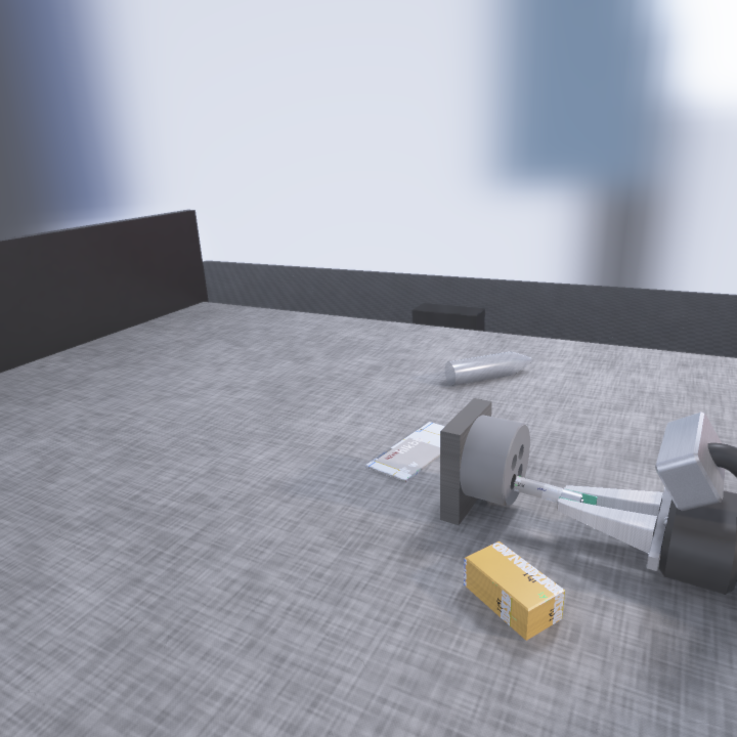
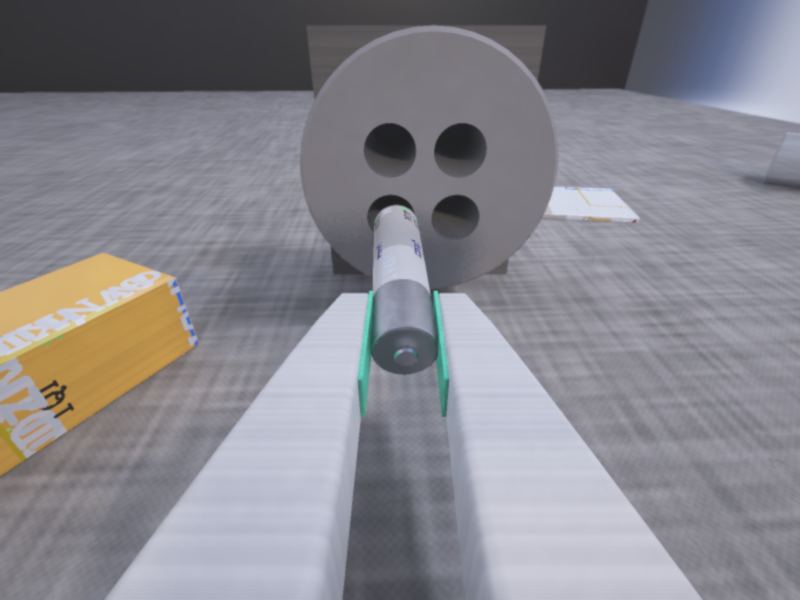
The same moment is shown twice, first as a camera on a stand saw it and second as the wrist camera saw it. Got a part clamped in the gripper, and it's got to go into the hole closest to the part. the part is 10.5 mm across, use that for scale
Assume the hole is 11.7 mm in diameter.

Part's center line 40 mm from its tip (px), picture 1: (574, 499)
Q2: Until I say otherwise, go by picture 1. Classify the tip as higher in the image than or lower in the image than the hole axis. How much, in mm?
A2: Lower, 0.4 mm
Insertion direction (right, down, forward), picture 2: [0.00, -0.54, 0.84]
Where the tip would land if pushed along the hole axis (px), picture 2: (396, 223)
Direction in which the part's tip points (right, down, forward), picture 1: [-0.88, -0.19, 0.43]
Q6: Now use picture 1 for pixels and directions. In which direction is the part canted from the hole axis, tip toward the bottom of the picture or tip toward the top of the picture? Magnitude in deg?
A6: Up, 1°
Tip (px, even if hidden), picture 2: (396, 225)
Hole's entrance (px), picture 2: (391, 218)
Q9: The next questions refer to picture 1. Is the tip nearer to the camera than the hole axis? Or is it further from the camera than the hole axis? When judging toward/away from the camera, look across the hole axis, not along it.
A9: Further
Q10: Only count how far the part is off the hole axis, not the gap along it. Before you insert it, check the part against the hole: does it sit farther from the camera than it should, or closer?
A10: Farther
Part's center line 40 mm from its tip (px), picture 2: (404, 335)
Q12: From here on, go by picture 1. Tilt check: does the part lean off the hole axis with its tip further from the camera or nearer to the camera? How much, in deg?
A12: Nearer, 4°
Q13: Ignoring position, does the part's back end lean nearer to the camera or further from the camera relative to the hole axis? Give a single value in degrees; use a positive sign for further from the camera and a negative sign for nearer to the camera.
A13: 4
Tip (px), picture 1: (515, 483)
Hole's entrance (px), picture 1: (513, 482)
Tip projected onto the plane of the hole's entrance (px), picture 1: (513, 482)
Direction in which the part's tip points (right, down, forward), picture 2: [-0.05, -0.59, 0.80]
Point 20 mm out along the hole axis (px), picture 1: (541, 489)
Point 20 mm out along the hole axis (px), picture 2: (388, 255)
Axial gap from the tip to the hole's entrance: 1.4 mm
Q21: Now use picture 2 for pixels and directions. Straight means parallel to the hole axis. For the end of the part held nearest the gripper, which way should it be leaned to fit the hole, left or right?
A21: left
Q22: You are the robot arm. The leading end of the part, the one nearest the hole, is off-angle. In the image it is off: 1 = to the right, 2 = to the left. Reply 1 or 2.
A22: 2
